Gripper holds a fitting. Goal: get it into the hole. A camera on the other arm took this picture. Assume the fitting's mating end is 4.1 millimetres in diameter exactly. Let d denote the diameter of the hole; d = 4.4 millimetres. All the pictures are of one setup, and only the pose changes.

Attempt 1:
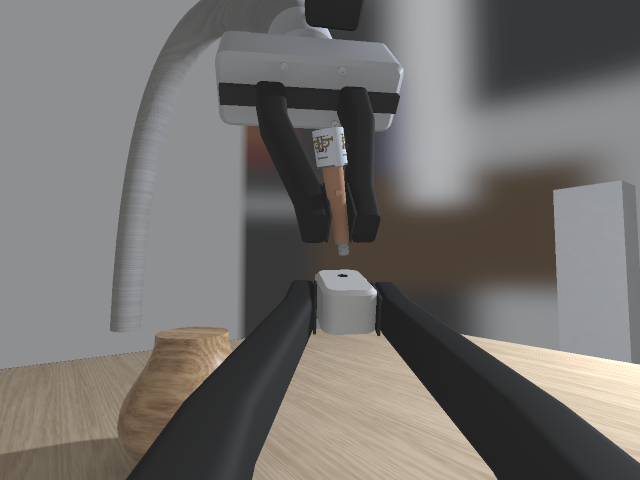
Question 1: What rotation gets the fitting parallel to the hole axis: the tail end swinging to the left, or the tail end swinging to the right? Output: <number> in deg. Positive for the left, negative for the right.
-9.4
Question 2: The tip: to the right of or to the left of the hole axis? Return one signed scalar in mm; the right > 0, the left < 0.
0.2
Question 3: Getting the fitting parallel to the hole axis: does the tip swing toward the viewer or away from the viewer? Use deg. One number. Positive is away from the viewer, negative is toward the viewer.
-2.6
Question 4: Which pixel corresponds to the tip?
(344, 254)
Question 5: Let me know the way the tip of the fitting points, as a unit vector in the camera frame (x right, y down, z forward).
[0.14, 0.97, 0.21]

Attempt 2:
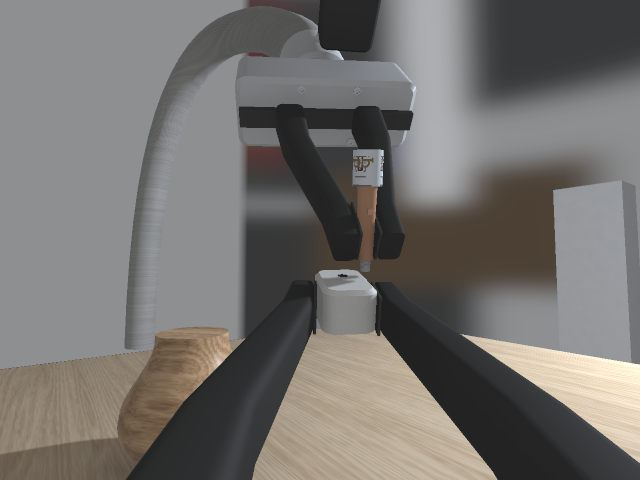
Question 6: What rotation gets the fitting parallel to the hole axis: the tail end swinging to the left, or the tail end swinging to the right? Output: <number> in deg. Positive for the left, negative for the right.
-1.2
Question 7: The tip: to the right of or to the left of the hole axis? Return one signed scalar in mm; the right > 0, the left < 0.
8.9
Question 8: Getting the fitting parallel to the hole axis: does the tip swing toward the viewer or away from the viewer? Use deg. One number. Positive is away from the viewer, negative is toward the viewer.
-1.3
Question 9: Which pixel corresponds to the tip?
(365, 270)
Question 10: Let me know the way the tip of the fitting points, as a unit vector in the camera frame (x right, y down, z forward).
[0.00, 0.98, 0.20]

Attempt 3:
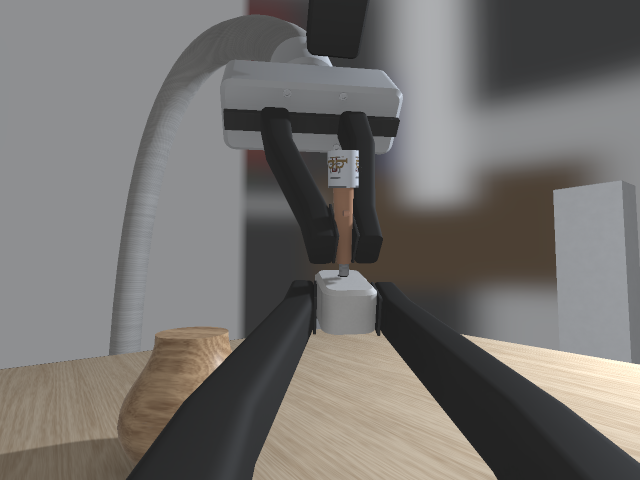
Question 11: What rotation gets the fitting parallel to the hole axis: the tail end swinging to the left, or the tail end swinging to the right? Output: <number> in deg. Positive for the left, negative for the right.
-2.7
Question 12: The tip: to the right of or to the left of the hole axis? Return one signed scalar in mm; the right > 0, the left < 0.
0.5
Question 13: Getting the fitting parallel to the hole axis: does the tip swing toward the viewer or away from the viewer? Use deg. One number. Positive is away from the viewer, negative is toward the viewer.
0.7
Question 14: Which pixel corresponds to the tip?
(344, 274)
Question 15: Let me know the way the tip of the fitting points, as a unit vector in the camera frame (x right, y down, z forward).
[0.02, 0.99, 0.16]

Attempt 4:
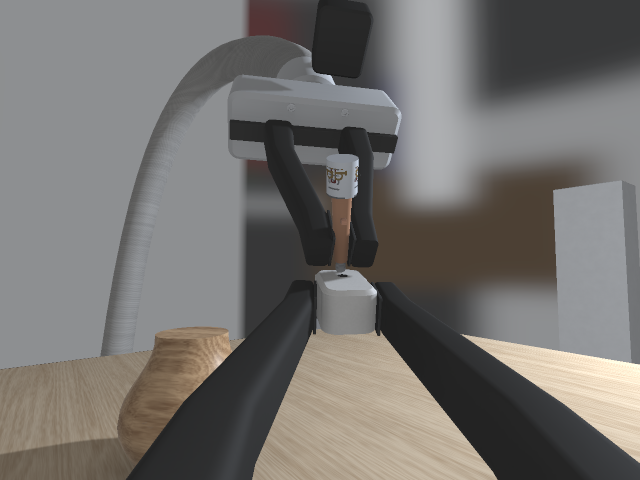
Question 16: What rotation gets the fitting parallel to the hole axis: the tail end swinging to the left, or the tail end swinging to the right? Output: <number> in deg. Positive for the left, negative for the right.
-0.9
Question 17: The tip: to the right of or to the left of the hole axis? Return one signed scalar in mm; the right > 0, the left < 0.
-1.0
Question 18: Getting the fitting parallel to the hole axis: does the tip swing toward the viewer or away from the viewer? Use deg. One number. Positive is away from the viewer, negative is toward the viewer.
-18.3
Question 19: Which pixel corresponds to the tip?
(340, 269)
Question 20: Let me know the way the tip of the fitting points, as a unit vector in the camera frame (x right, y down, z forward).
[0.01, 0.88, 0.48]

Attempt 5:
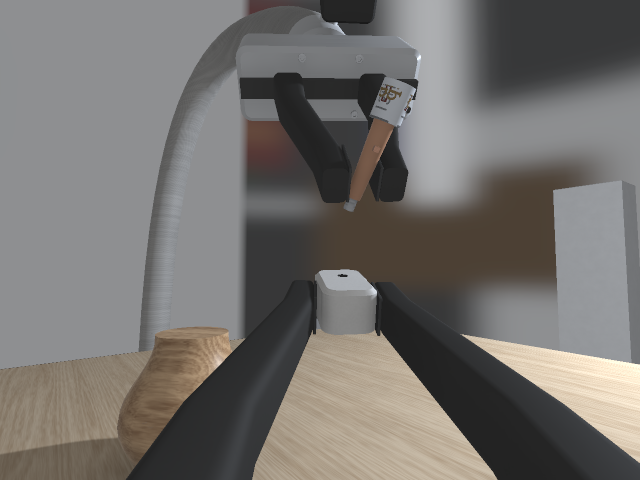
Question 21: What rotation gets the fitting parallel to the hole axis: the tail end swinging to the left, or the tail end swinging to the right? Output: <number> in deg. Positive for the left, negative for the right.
19.8
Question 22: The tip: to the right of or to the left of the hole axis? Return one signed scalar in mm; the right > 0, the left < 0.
1.1
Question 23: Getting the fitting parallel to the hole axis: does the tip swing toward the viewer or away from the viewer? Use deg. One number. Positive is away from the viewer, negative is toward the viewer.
-7.1
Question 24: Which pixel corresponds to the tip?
(348, 209)
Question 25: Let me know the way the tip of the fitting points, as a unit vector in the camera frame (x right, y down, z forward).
[-0.35, 0.89, 0.30]

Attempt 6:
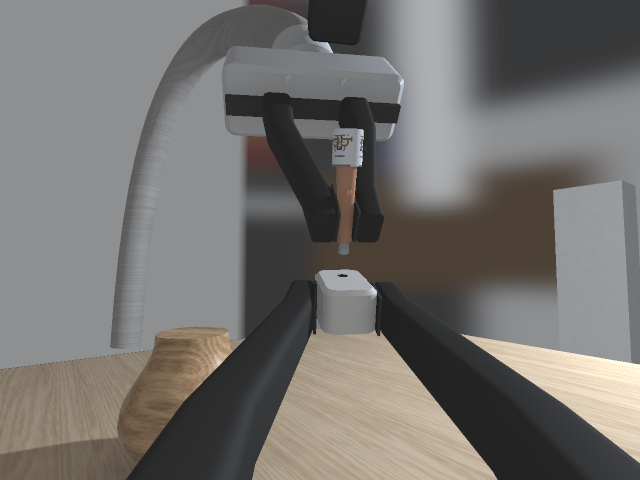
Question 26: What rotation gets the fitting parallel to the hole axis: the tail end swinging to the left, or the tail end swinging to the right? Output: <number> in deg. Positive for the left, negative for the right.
0.0
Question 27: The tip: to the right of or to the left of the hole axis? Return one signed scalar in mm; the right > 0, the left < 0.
0.0
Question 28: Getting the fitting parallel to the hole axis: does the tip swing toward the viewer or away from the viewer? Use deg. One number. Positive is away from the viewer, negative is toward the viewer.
0.0
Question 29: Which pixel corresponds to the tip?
(343, 253)
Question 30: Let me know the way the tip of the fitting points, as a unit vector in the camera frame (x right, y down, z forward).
[-0.03, 0.98, 0.18]

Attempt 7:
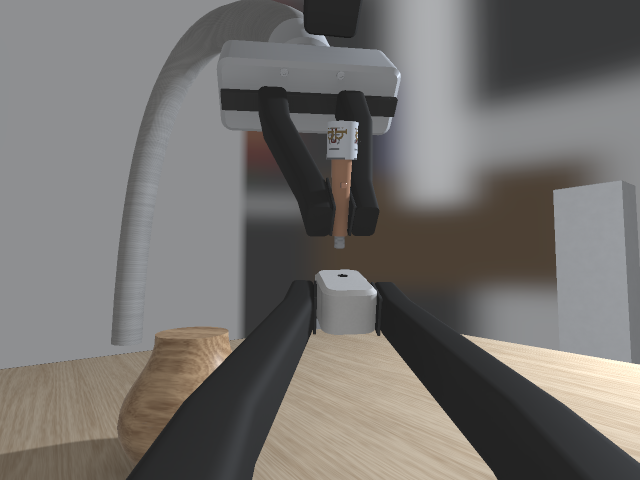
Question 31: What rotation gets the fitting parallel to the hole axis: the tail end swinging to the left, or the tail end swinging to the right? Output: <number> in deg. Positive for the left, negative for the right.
-0.4
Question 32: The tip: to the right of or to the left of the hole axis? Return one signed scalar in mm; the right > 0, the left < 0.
-1.8
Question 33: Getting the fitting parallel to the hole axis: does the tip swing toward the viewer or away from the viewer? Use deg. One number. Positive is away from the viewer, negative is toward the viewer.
-0.6
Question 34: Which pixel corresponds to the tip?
(339, 247)
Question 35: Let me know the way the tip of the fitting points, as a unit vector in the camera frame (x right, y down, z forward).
[-0.02, 0.98, 0.19]

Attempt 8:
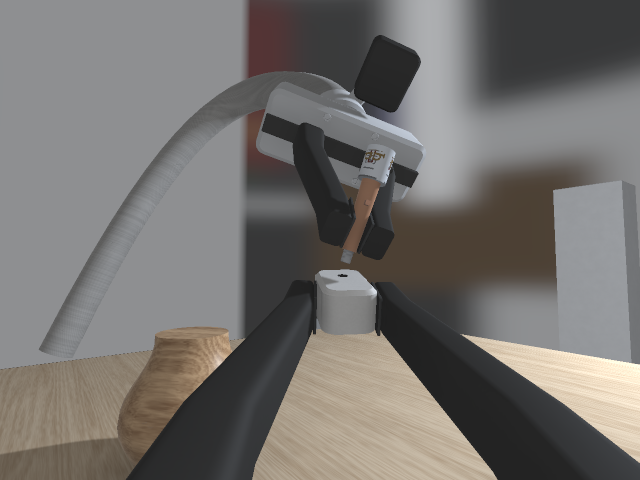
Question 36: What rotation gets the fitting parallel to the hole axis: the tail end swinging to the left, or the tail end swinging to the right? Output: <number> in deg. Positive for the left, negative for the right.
15.8
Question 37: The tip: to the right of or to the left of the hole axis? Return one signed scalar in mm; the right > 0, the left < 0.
0.7
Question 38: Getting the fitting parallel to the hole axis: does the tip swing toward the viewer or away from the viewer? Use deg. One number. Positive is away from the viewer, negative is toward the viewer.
14.2
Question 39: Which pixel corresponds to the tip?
(345, 262)
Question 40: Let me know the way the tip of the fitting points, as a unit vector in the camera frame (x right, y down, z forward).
[-0.31, 0.95, -0.05]
